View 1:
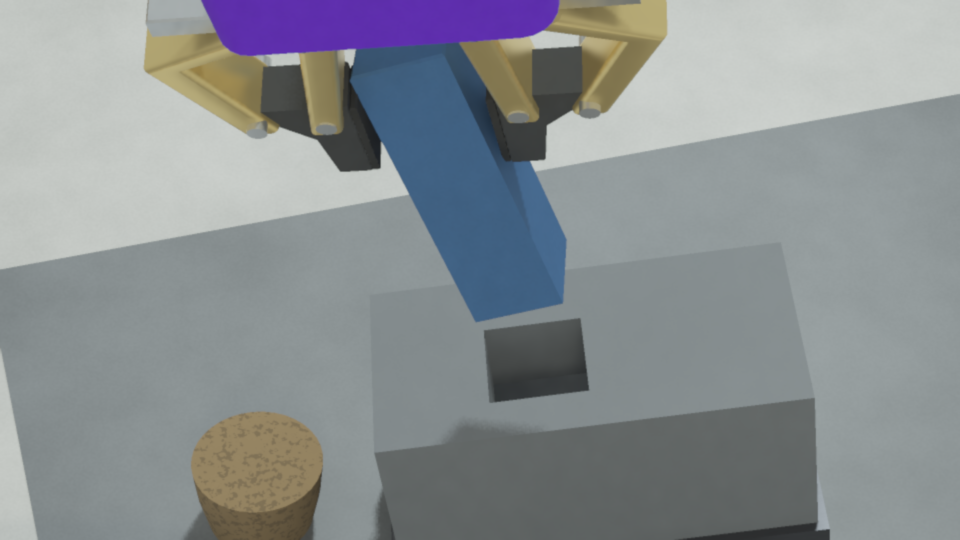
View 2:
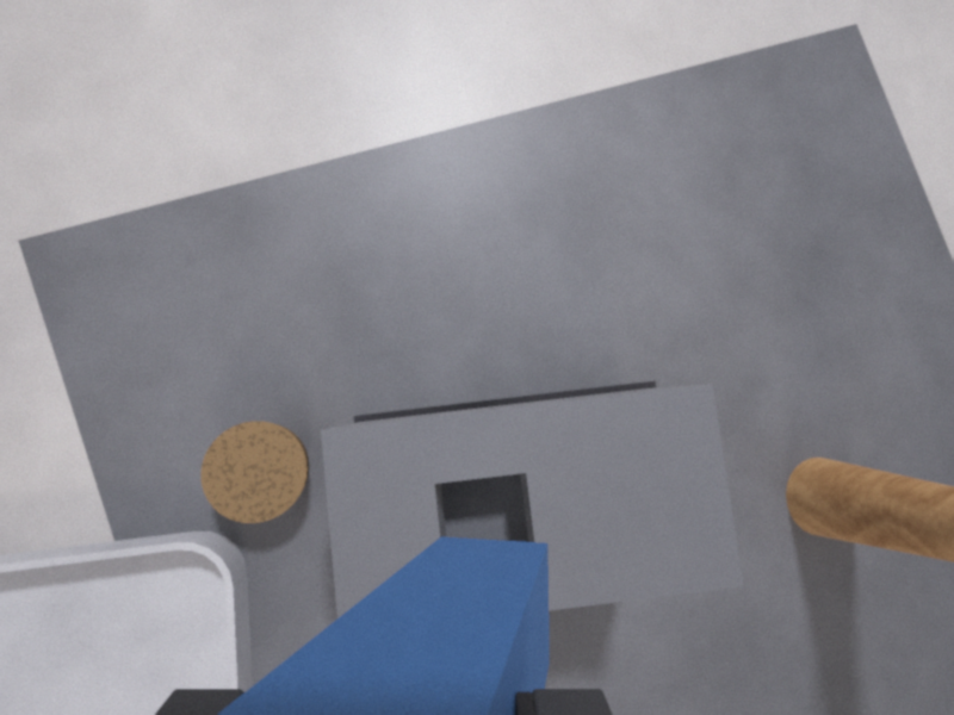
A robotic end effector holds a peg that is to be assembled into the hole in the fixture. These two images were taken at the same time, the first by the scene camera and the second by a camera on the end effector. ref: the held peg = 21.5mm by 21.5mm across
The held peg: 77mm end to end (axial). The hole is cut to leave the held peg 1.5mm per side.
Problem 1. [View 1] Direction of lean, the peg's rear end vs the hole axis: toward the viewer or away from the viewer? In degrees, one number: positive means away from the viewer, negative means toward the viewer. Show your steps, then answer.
If it were straight, the peg would be seen about 45° from end-on
It's seen about 50° from end-on
Its rear end leans 50 - 45 = 5° away from the viewer, so its leading end points toward the viewer
Final answer: 5

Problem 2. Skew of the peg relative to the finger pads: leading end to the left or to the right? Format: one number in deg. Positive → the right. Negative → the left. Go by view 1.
13

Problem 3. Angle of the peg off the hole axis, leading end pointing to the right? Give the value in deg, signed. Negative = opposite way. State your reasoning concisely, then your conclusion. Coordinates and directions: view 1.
Leading end at (522, 282)
50 mm back along its center line: (445, 126)
If it were straight, that would be at (497, 123)
The difference has a component of 51.2 px to the left
At about 4.55 px/mm, that's 51.2 / 4.55 = 11.3 mm
Its rear end leans asin(11.3 / 50) = 13° that way, so its leading end points to the right
Final answer: 13

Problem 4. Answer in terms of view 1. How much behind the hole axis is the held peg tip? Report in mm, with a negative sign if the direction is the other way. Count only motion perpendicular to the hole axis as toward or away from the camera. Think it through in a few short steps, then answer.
View 1: leading end at (522, 282), hole at (535, 359)
View 2: leading end at (493, 595), hole at (485, 525)
Let g be the gap along the axis, d the offset away from view 1's camera, and s the offset to the right in view 1
s ≈ -0.2 mm
In view 1 it looks 18.5 mm out along the axis: 0.68 g + 0.74 d = 18.5
In view 2 it looks 13.2 mm out along the axis: 0.24 g - 0.97 d - 0.05 s = 13.2
Solving: g = 33.1 mm, d = -5.4 mm
Final answer: -5.4

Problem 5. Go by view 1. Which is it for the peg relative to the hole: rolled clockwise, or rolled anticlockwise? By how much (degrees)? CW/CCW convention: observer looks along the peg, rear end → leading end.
clockwise, 7°
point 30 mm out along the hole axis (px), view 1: (522, 275)
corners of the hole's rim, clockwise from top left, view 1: (483, 330), (580, 317), (589, 390), (489, 403)
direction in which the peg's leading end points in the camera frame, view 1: [0.35, 0.69, 0.63]
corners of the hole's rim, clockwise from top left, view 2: (434, 483), (526, 472), (537, 567), (444, 578)
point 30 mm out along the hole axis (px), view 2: (489, 562)
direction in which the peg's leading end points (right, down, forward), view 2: [0.23, 0.11, 0.97]
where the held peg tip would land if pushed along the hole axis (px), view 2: (488, 546)
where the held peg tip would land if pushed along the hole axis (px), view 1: (537, 376)
